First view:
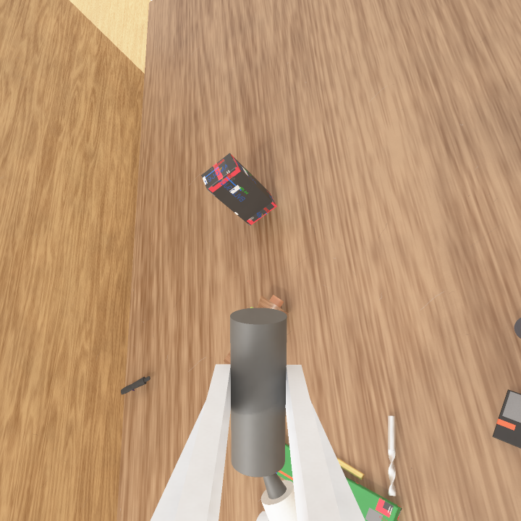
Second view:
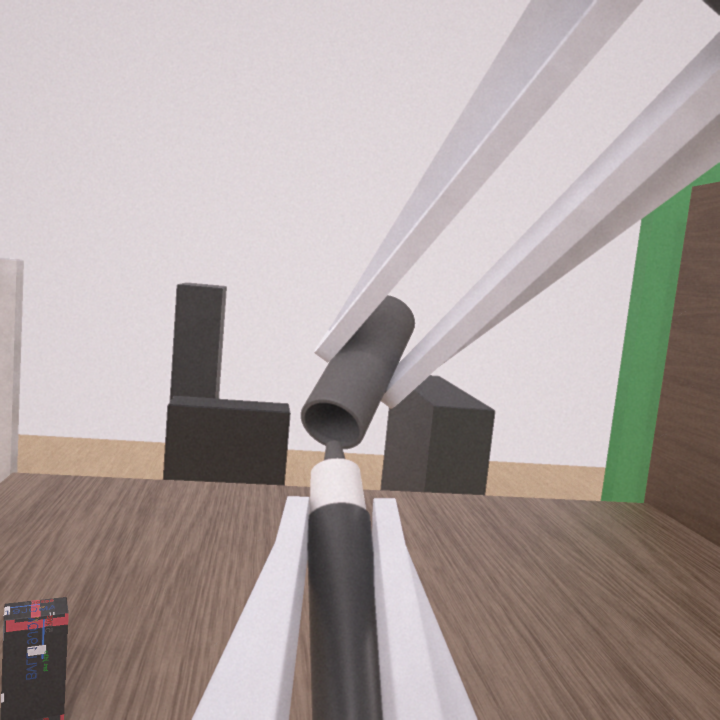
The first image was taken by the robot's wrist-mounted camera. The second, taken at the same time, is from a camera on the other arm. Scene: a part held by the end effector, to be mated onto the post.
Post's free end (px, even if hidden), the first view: (267, 471)
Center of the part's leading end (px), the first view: (258, 461)
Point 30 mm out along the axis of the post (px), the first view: (225, 383)
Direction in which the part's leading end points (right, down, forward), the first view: [0.00, 0.98, 0.19]
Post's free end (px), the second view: (333, 445)
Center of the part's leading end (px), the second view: (331, 425)
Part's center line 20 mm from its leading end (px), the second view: (359, 373)
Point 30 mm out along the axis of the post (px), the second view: (327, 350)
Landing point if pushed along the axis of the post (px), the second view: (332, 441)
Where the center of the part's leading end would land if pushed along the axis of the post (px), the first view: (264, 474)
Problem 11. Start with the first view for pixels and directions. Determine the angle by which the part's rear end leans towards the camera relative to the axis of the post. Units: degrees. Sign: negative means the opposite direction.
10
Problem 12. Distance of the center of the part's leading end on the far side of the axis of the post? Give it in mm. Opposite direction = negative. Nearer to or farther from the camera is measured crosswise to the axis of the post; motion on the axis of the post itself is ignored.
-1.0
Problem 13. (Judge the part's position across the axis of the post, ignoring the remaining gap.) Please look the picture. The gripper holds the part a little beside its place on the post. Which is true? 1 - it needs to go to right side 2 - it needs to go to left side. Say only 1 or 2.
1
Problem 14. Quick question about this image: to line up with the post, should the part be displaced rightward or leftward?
It should be displaced rightward.
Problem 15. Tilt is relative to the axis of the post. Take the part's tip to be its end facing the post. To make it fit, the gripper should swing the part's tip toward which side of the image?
Right
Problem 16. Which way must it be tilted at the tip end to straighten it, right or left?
right
